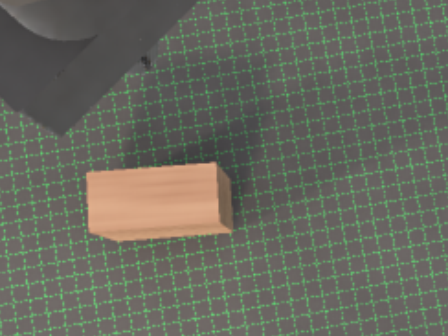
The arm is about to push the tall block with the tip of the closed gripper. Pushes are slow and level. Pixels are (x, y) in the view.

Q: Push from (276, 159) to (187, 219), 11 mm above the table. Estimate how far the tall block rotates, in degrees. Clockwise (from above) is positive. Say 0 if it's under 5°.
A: 12

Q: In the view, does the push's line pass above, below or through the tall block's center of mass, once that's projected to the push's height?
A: Below it

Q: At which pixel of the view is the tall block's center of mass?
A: (164, 204)
